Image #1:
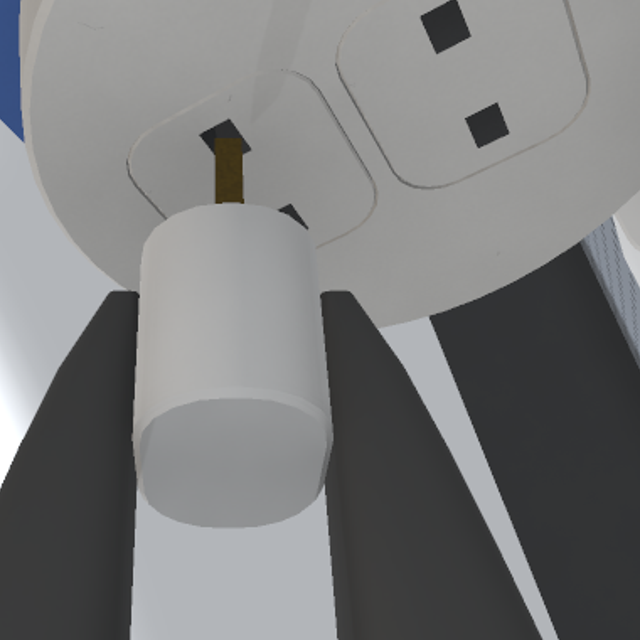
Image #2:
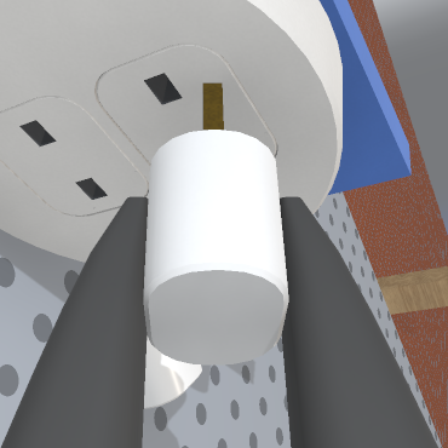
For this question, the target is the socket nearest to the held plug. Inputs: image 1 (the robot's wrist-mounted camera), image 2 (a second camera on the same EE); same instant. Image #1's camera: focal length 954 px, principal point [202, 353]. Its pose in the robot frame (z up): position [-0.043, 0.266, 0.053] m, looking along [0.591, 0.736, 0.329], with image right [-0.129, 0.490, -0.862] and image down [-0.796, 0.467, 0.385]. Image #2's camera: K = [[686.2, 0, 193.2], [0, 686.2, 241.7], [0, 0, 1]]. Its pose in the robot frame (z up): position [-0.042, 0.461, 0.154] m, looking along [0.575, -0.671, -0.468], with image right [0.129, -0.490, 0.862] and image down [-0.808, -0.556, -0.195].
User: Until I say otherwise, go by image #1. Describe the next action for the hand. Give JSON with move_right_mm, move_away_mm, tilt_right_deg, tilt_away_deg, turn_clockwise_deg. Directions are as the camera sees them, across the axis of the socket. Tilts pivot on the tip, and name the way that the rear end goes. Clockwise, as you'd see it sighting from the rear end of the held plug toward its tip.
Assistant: {"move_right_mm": 5.6, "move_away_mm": 0.1, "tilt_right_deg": 7, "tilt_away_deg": 1, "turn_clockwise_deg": -30}
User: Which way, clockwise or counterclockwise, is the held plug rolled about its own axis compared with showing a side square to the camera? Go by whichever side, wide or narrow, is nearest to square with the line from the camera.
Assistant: Clockwise
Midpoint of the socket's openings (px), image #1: [257, 184]
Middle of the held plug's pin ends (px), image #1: [226, 203]
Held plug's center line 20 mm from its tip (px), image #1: [228, 298]
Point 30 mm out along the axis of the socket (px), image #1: [291, 328]
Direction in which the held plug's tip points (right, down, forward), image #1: [0.00, -0.81, 0.59]
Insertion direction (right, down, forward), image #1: [-0.13, -0.80, 0.59]
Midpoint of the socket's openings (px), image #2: [188, 123]
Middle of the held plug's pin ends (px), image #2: [211, 130]
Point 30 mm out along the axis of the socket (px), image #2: [168, 228]
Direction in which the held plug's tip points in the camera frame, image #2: [0.00, -0.81, 0.59]
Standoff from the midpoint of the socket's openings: 2.5 mm
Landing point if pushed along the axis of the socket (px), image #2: [212, 122]
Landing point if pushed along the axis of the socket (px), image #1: [224, 192]
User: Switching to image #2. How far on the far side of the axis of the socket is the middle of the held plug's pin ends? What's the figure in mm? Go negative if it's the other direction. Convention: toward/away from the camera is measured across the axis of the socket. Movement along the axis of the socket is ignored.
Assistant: -1.6
